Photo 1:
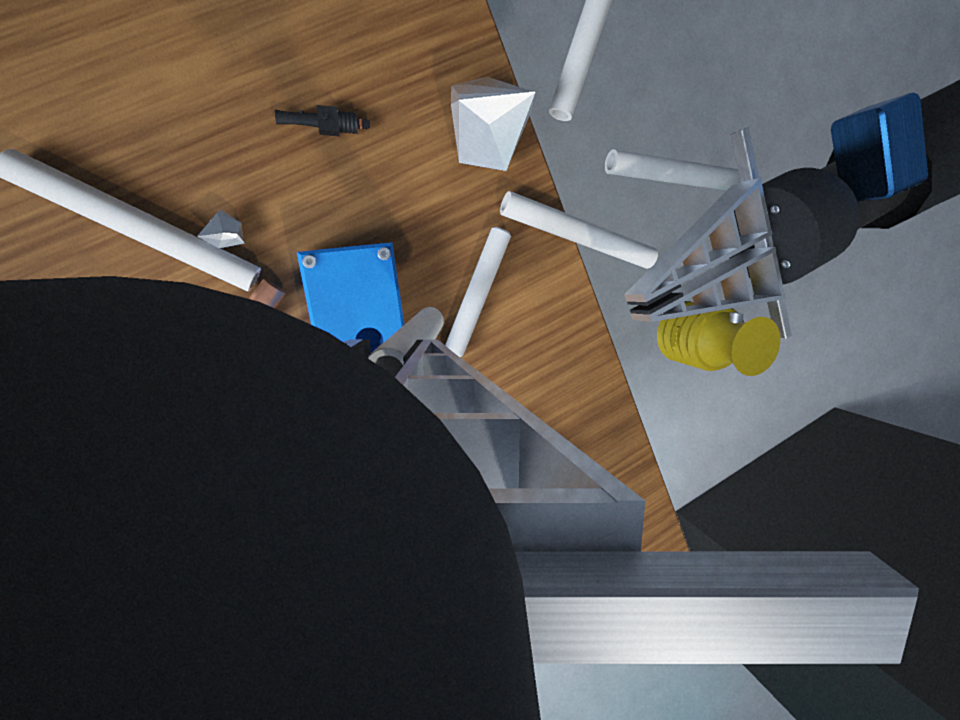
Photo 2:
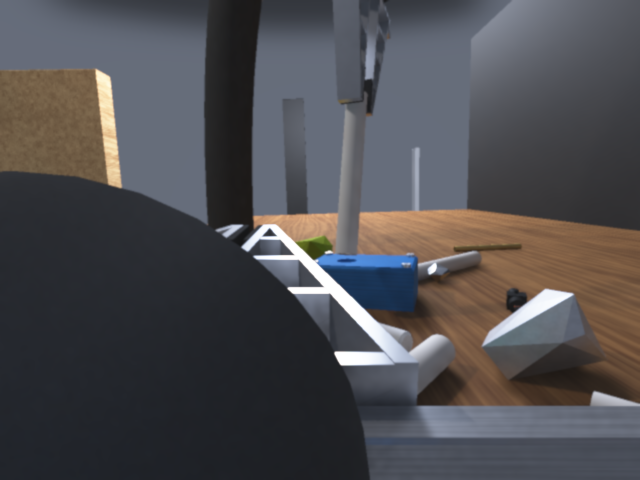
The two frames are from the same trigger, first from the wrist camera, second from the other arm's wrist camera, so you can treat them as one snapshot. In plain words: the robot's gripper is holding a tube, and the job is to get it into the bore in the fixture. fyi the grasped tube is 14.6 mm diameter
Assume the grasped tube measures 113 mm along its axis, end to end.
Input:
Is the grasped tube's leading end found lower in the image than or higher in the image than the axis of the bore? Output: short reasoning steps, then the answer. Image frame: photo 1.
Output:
Tip at (430, 320), bore at (369, 340)
Gap along the axis ≈ 10.9 mm
Pushed straight in, it lands at (427, 318)
Its miss has a component of 20.4 px up in the image
Scale that way ≈ 1.77 px/mm
Offset = 20.4 / 1.77 = 11.5 mm
So: Higher

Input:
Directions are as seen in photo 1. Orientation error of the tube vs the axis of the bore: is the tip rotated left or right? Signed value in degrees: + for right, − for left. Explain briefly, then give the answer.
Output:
Tip at (430, 320)
50 mm back along its center line: (417, 336)
If it were straight, that would be at (449, 334)
The difference has a component of 31.0 px left
At about 2.27 px/mm, that's 31.0 / 2.27 = 13.7 mm
Its rear end leans asin(13.7 / 50) = 16° that way, so its tip points right
So: +16
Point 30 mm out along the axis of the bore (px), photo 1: (371, 351)
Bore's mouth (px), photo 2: (346, 260)
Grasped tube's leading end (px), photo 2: (346, 254)
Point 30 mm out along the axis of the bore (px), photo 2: (345, 221)
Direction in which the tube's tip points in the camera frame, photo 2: [-0.07, 0.99, -0.11]
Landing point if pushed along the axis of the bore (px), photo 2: (346, 270)
